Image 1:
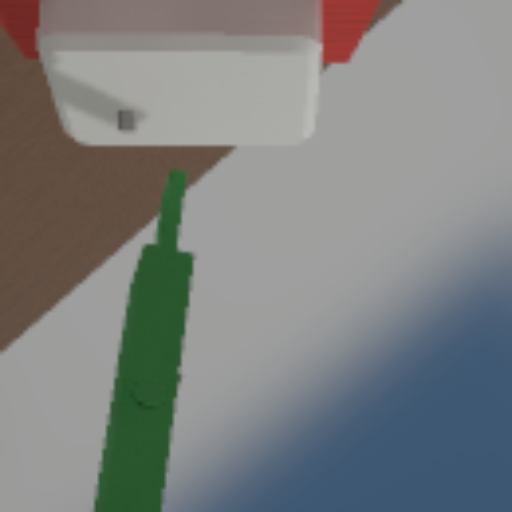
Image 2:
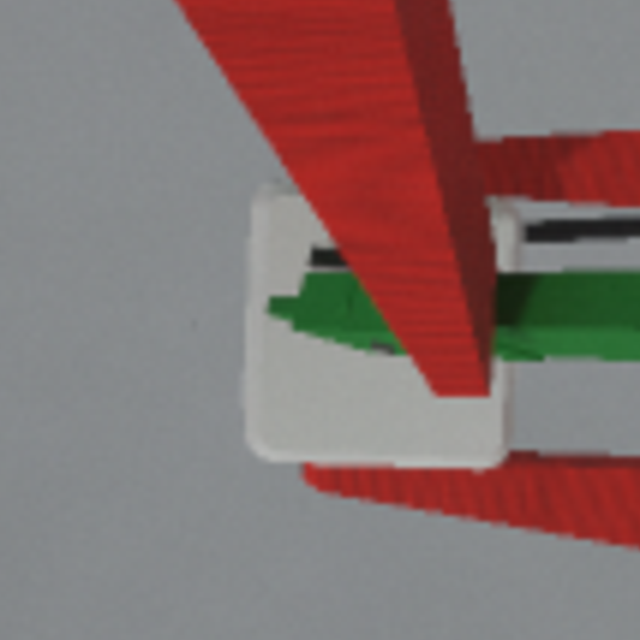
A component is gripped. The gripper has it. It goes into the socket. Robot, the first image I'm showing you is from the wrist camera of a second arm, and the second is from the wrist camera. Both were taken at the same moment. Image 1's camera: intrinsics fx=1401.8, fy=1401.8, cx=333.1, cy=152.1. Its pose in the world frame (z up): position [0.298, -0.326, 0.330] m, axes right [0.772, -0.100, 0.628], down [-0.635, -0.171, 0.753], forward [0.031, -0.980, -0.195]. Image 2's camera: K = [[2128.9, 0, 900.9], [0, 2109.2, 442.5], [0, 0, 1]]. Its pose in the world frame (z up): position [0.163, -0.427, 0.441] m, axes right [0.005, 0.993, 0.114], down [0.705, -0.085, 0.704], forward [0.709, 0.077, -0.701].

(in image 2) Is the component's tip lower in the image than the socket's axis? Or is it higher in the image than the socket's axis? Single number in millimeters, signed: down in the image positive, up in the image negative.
+4.5
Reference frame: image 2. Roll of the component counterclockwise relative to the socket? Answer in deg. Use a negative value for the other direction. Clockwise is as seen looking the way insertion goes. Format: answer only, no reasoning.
-14
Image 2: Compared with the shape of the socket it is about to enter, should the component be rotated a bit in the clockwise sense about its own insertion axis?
No
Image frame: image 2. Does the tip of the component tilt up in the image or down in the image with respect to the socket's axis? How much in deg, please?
Down, 3°
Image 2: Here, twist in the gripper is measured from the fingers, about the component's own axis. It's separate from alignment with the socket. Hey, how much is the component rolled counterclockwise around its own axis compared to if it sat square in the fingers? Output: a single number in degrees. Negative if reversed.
-16
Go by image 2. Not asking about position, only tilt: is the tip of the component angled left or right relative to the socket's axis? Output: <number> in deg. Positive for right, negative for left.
-18
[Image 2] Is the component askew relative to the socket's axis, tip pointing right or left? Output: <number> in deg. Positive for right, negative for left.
-18
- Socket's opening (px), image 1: [125, 121]
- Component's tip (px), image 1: [174, 183]
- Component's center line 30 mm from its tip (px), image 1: [135, 448]
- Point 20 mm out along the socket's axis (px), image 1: [116, 314]
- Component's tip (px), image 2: [292, 312]
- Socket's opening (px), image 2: [338, 259]
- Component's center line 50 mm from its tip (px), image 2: [544, 316]
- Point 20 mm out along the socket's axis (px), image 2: [349, 267]
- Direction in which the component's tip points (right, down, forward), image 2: [-0.58, -0.06, 0.81]
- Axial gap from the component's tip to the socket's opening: 5.2 mm
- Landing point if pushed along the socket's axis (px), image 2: [290, 309]
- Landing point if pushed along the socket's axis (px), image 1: [176, 136]
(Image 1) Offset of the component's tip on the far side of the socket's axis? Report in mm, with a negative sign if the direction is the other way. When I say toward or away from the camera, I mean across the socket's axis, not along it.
+3.5
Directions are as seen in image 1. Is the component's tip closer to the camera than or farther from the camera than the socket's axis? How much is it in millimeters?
Farther, 3.5 mm
